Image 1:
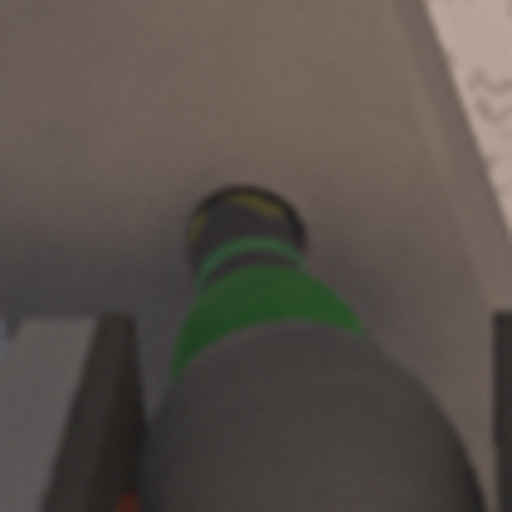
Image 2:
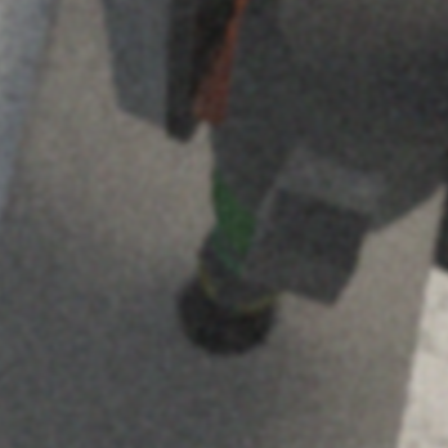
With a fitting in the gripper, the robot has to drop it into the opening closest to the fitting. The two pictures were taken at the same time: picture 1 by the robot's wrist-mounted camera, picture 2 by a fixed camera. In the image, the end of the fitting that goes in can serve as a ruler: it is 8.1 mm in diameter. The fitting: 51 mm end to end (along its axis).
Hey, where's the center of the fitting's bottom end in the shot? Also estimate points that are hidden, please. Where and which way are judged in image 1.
(242, 242)
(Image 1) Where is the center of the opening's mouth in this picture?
(247, 240)
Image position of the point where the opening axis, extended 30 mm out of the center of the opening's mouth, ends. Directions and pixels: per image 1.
(206, 461)
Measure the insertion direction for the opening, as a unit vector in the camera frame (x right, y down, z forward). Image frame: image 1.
[-0.01, -0.57, 0.82]
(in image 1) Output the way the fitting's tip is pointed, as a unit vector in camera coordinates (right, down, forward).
[-0.20, -0.55, 0.81]
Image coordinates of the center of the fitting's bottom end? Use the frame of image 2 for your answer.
(242, 268)
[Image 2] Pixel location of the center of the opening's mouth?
(226, 309)
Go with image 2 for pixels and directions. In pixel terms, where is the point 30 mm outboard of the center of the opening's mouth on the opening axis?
(239, 144)
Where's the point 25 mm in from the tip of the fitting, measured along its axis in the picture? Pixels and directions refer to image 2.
(308, 155)
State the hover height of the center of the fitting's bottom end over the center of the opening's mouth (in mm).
4
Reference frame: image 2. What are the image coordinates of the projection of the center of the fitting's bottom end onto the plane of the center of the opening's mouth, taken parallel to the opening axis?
(240, 291)
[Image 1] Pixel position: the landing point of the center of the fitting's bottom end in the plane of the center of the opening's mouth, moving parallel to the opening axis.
(248, 215)
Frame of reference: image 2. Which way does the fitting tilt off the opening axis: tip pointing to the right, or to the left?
left
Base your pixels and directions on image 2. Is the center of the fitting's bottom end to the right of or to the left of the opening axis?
right
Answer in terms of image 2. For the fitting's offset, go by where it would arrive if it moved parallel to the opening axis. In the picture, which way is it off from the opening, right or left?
right
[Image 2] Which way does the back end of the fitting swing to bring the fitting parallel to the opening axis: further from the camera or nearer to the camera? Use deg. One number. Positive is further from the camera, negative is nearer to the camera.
+4
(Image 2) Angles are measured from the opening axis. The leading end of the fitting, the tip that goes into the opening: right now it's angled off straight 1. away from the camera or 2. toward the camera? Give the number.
1
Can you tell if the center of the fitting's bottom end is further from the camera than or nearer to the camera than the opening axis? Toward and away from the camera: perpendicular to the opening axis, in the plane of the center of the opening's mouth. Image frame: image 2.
further
